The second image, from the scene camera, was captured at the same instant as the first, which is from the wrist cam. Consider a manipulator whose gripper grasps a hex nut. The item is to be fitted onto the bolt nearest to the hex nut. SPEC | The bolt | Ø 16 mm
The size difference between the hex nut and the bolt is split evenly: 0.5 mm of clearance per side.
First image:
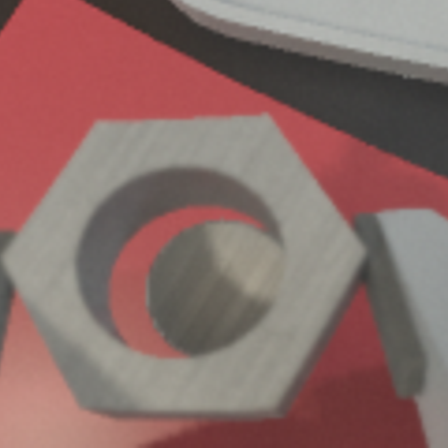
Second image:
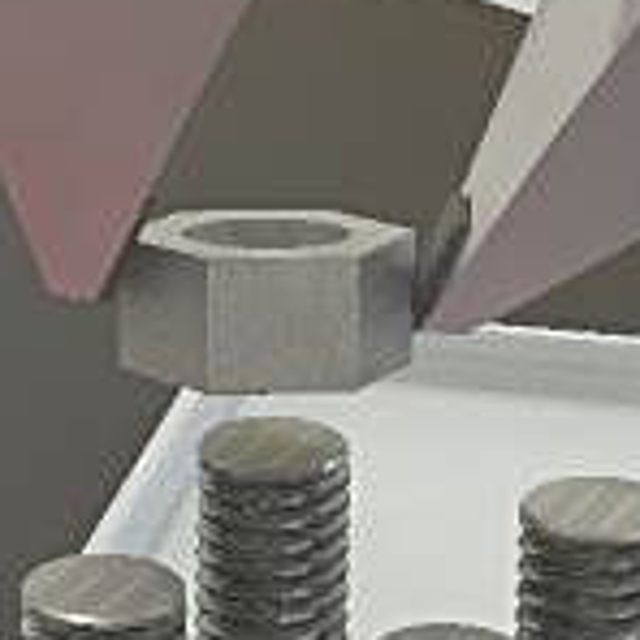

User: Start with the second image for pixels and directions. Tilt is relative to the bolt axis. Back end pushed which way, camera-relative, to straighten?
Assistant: Toward the camera.

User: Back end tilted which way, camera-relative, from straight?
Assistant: Away from the camera.

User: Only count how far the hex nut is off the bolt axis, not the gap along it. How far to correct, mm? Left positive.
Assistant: -0.9 mm
